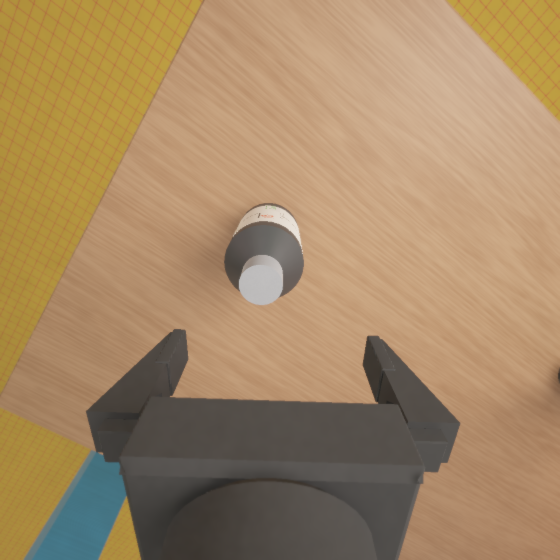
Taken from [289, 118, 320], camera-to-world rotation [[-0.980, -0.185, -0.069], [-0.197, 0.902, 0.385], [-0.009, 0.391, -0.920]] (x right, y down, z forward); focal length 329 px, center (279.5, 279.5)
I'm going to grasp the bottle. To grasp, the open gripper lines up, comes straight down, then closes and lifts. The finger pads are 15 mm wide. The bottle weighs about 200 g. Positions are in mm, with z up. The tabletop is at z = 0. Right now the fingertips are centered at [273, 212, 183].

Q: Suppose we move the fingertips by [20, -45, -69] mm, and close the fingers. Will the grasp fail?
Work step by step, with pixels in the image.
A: Open fingertips: [190, 218] and [329, 223]
Their height above the table: 114 mm
Way in: clear.
Between the pads: nothing. They close 17 mm to the side of it.
Answer: Yes.
